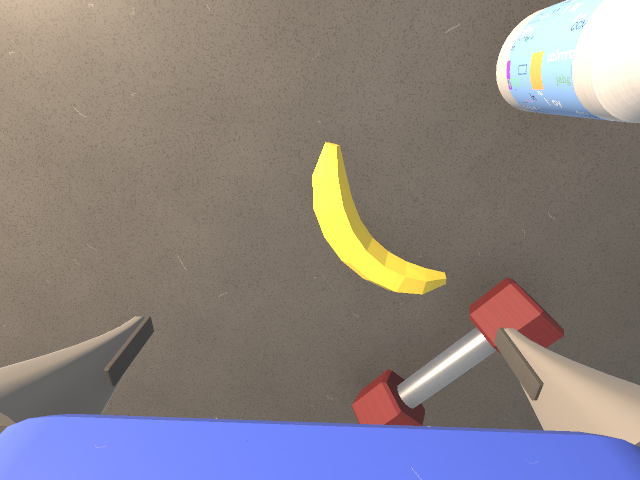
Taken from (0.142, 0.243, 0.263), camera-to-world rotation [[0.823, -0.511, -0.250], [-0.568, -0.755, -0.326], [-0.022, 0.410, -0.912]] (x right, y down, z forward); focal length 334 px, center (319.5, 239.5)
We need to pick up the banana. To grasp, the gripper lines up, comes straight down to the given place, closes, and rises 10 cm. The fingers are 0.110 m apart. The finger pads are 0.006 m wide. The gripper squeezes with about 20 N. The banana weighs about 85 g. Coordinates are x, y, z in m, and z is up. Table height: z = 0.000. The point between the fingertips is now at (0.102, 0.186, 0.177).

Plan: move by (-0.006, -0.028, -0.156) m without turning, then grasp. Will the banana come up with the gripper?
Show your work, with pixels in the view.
Open fingertips: (269, 222) and (410, 227)
Their height above the table: 0.021 m
Way in: clear.
The fingers overlap it by 0.007 m from their tips.
They meet a corner or a slope.
That's too steep for friction to hold.
Answer: No

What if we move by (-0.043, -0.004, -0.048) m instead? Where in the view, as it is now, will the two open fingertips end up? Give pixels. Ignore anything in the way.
(145, 305) and (370, 312)

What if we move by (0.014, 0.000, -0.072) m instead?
(240, 220) and (457, 226)

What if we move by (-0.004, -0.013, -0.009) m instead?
(182, 336) and (487, 346)

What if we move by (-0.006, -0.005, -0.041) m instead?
(196, 277) and (444, 285)
